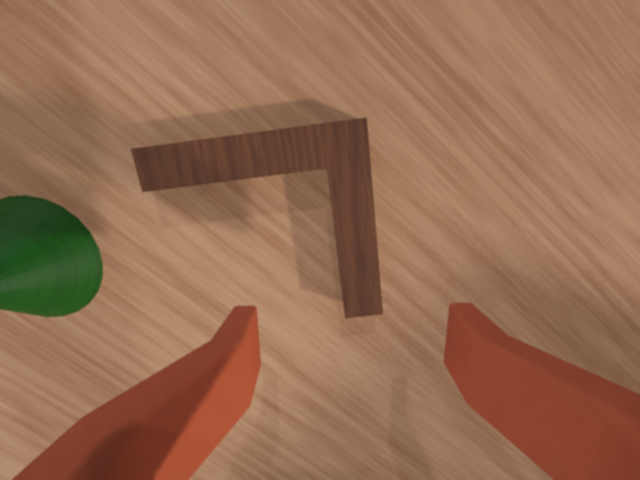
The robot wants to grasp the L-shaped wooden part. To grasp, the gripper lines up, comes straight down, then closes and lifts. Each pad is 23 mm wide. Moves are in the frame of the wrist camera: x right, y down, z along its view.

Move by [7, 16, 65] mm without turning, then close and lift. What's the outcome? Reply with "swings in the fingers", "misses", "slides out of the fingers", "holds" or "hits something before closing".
misses

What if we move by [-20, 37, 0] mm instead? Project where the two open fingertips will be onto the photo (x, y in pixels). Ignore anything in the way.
[198, 451] and [384, 449]

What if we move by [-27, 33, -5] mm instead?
[170, 445] and [365, 442]

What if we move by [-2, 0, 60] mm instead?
[276, 303] and [398, 301]

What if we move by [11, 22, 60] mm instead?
[302, 346] and [424, 345]
